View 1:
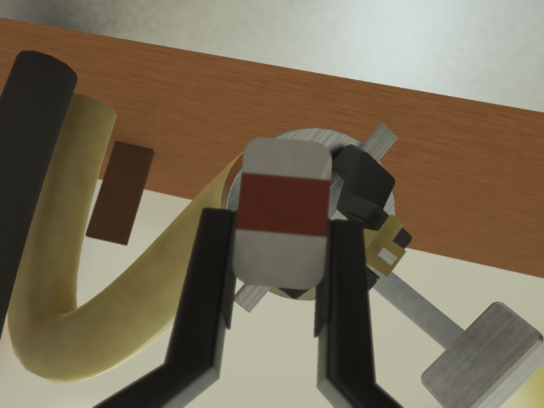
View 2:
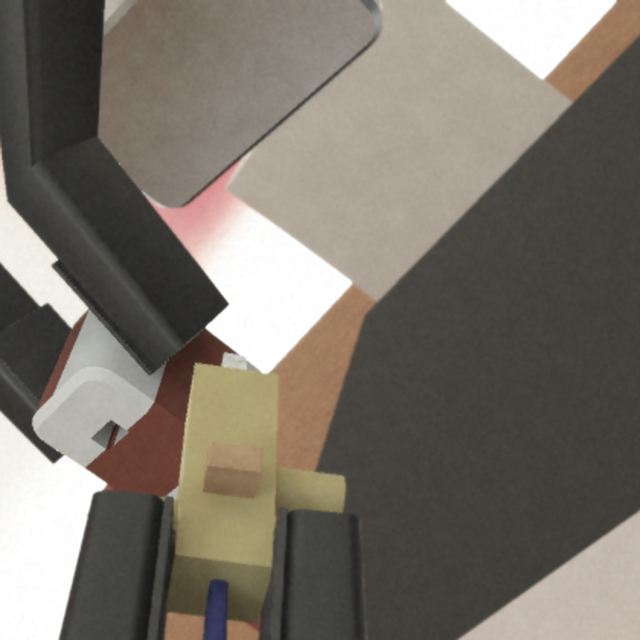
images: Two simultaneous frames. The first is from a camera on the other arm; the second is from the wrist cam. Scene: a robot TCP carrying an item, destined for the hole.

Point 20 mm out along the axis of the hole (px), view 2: (70, 547)

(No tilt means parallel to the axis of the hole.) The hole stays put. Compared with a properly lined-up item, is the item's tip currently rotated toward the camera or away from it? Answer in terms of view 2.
The tip is rotated 3° toward the camera.

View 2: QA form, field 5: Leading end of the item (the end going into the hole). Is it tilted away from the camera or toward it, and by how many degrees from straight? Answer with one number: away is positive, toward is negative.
-3°
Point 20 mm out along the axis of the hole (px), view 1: (279, 249)
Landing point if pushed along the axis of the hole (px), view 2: (245, 314)
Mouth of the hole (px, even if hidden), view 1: (280, 245)
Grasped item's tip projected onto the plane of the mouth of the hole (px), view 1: (398, 255)
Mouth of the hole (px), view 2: (109, 435)

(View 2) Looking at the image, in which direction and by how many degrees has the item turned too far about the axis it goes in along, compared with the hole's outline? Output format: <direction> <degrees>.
counterclockwise 31

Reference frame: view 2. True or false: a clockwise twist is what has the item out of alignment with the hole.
False

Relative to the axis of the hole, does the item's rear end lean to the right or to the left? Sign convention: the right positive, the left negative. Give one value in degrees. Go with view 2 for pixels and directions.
6

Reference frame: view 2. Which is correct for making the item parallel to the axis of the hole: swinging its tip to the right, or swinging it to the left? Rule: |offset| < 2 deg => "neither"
Right
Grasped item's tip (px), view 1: (387, 256)
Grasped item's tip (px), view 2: (232, 368)

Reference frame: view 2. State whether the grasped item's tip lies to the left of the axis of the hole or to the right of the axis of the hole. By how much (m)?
Right, 0.0117 m

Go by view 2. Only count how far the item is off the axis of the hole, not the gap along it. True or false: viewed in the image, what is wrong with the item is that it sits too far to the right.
True

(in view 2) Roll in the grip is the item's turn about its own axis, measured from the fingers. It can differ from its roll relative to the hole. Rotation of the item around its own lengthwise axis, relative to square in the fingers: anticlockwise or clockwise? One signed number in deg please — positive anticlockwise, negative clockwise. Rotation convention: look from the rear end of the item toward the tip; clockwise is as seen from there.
-4
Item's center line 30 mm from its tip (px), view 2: (217, 595)
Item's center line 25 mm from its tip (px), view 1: (368, 248)
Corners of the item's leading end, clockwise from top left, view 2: (224, 351), (247, 355), (241, 384), (218, 381)

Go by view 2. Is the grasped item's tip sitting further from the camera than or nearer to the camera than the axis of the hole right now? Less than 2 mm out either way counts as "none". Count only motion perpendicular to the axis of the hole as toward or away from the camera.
Nearer

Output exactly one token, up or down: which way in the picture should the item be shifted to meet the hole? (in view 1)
up

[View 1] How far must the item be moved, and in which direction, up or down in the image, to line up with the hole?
2.2 mm up
